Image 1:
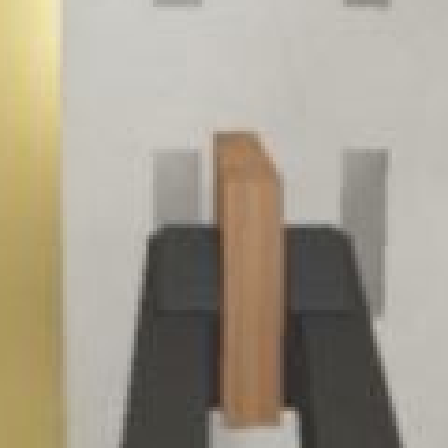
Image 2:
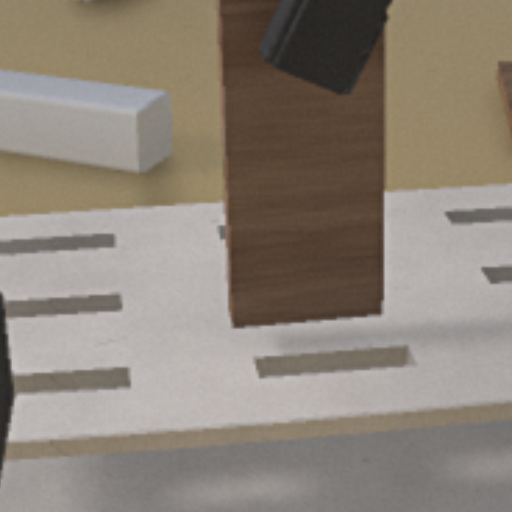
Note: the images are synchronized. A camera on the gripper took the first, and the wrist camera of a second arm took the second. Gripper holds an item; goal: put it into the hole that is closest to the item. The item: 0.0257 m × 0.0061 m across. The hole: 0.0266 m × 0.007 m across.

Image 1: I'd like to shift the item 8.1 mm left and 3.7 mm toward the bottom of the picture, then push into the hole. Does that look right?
Yes. It's already straight, so go ahead.
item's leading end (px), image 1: [233, 218]
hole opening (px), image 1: [177, 237]
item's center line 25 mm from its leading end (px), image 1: [240, 250]
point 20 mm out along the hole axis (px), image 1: [178, 265]
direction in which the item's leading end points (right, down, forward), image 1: [0.00, -0.13, 0.99]
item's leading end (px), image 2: [305, 314]
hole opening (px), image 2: [335, 361]
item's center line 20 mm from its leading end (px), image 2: [304, 206]
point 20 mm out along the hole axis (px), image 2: [336, 253]
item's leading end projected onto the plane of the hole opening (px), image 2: [305, 340]
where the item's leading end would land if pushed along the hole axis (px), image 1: [231, 212]
